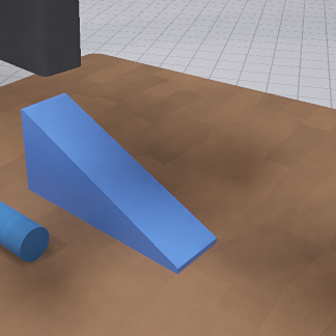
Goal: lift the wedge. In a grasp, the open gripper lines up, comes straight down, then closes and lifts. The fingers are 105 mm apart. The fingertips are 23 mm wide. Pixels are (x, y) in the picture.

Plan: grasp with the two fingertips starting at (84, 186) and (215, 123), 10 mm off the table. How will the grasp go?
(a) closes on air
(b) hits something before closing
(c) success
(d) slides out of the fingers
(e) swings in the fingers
b
